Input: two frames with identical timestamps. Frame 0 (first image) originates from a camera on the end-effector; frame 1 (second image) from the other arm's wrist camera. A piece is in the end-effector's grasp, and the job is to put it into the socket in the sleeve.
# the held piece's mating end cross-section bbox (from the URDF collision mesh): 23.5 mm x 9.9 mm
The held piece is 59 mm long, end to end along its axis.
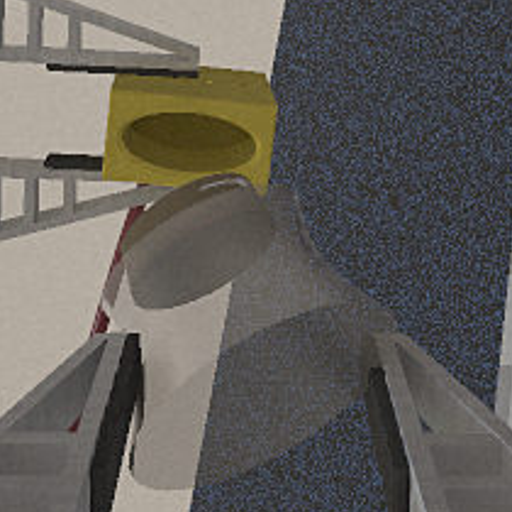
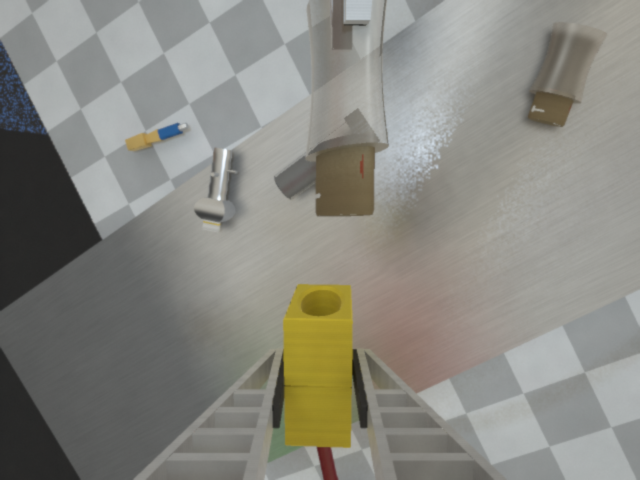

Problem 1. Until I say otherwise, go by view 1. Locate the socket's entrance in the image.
(189, 143)

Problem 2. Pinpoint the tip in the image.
(185, 215)

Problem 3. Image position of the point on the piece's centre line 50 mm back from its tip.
(248, 357)

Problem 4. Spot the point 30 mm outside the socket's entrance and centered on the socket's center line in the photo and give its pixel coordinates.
(189, 192)

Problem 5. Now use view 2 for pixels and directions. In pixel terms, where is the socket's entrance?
(321, 299)

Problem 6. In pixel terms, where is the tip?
(342, 215)

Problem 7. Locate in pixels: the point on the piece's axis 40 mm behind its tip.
(344, 65)

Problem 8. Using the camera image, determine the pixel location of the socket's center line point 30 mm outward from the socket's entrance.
(321, 191)

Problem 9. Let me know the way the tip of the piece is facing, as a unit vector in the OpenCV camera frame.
[-0.01, 1.00, 0.02]

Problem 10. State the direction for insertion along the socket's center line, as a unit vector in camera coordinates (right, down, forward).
[0.00, 0.98, 0.17]

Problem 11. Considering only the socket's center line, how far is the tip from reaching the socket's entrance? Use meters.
0.0235 m

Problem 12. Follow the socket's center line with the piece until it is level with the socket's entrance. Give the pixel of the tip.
(342, 299)

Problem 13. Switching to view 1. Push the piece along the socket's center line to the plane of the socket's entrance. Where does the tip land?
(185, 174)

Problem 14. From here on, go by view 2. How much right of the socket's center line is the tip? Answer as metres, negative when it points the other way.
0.0058

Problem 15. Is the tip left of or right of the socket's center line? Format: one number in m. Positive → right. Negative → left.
0.0058

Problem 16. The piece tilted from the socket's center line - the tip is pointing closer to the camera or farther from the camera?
Closer

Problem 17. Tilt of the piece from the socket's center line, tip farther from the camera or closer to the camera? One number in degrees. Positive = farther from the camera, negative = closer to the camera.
-9

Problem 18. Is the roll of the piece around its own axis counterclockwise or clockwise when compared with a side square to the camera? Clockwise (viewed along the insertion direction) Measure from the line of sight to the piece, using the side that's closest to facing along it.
Counterclockwise

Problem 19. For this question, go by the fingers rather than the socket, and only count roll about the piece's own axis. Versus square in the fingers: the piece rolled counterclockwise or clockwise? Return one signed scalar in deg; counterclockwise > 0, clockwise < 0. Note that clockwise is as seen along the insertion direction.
28

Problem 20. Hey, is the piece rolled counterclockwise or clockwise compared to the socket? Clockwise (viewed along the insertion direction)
Counterclockwise

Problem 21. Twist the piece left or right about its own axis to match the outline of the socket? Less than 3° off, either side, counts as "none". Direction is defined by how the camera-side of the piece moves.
Left

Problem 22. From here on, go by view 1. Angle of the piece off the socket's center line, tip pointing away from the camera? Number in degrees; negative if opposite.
-1
